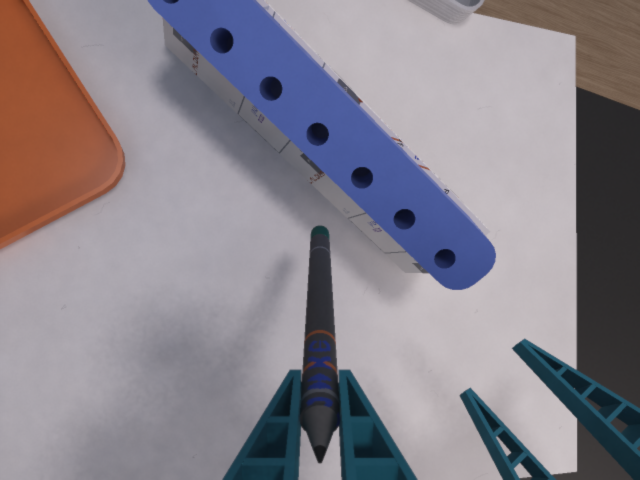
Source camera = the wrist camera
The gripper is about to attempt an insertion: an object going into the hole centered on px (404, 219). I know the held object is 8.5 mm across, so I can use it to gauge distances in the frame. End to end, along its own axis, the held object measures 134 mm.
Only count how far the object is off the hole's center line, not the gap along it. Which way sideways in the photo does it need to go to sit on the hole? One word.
right

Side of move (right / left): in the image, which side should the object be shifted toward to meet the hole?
Right

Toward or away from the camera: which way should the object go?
Toward the camera

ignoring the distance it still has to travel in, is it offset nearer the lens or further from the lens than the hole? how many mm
further from the lens, 0.9 mm

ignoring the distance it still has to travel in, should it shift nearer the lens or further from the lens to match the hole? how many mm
nearer the lens, 0.9 mm

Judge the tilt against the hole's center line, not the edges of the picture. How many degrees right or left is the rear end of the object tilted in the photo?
4° right.

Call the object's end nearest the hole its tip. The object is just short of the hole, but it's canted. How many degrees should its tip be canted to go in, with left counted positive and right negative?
-4°
